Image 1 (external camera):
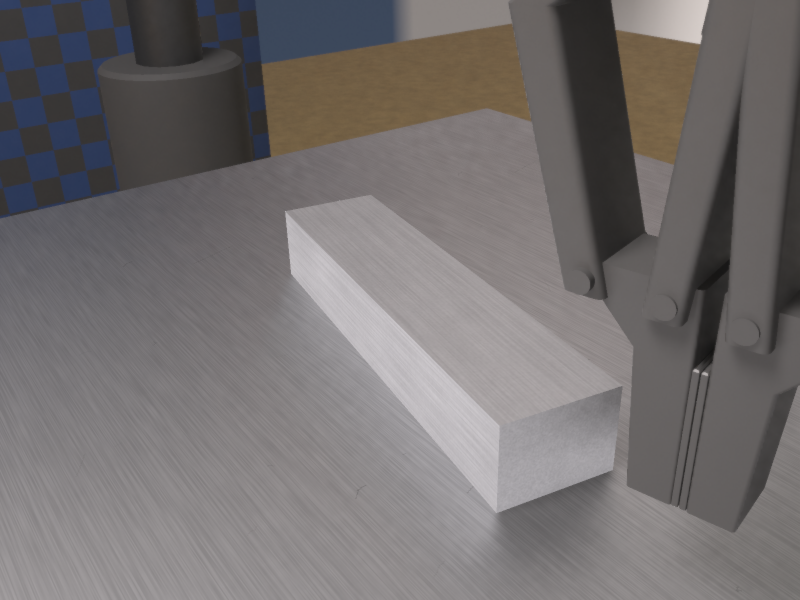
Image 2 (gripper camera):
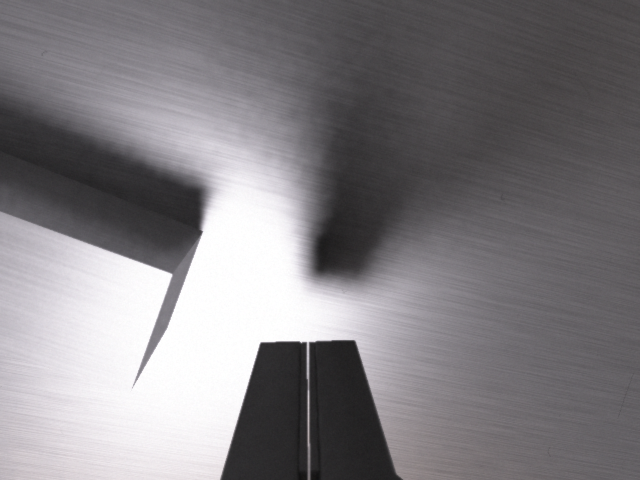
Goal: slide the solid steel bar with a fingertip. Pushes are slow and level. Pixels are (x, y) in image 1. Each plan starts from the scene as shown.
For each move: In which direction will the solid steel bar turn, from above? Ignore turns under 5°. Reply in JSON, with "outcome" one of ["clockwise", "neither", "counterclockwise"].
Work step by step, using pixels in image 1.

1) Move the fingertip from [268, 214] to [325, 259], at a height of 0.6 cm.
Center of mass: [419, 317]
The line of the push goes through the center of mass.
That leaves almost no lever to turn it.
Answer: {"outcome": "neither"}

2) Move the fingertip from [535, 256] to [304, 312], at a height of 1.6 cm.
Center of mass: [419, 317]
Looking along the push, its line passes 1.2 cm right of the center of mass.
Pushing on the right turns it counterclockwise.
Answer: {"outcome": "counterclockwise"}
